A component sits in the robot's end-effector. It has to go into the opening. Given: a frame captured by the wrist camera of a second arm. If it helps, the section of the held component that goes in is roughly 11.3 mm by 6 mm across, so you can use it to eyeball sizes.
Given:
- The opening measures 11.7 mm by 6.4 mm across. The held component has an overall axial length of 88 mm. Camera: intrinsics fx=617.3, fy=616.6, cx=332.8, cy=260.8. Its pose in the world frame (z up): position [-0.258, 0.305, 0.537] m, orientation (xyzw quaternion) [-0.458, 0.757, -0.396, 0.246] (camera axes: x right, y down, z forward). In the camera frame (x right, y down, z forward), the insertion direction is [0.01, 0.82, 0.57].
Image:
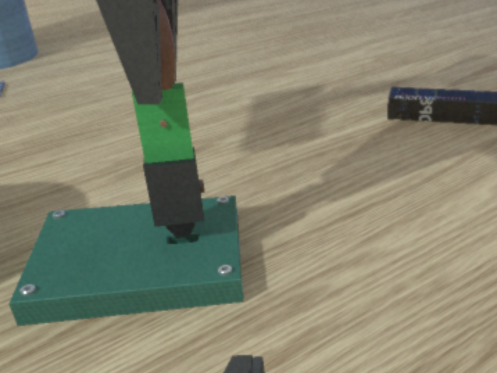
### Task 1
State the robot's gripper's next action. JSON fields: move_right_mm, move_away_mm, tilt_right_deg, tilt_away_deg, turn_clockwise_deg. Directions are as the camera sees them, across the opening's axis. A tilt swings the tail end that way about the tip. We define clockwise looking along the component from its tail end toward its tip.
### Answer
{"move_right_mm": 0.0, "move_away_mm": 0.1, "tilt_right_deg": 0, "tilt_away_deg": -2, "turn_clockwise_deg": 4}

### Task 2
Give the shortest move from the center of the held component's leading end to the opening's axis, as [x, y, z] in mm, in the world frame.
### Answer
[0.1, -0.1, 0.0]

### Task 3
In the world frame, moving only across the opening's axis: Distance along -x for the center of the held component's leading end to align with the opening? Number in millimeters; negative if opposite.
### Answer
0

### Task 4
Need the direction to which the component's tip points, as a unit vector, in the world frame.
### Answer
[-0.03, 0.01, -1.00]

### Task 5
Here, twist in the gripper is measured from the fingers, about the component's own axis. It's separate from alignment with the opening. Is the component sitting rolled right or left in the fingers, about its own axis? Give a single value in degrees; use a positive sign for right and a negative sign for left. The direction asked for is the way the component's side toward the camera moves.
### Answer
14
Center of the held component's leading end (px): (182, 236)
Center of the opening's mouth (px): (183, 238)
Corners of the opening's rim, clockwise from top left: (168, 235), (198, 232), (197, 240), (167, 243)
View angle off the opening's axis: 59 deg
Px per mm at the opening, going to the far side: 1.3
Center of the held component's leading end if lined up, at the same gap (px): (182, 236)
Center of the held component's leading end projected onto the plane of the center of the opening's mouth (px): (183, 238)
